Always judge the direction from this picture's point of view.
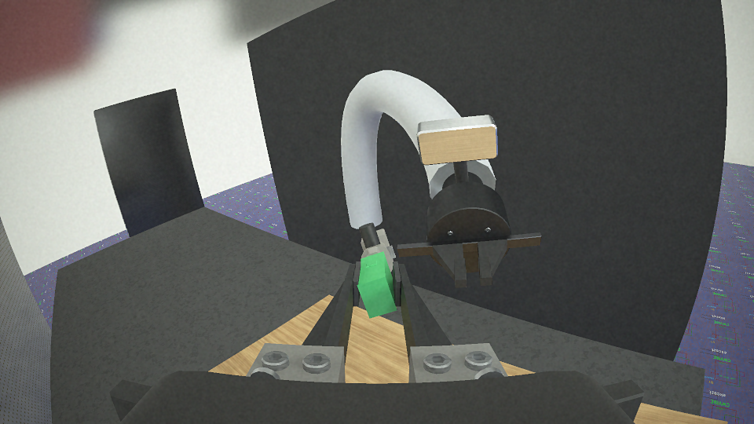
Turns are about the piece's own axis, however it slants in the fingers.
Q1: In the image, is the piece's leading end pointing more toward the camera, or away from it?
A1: Away

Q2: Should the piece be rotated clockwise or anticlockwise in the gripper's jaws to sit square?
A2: Clockwise

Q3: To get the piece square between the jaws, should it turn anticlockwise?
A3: No
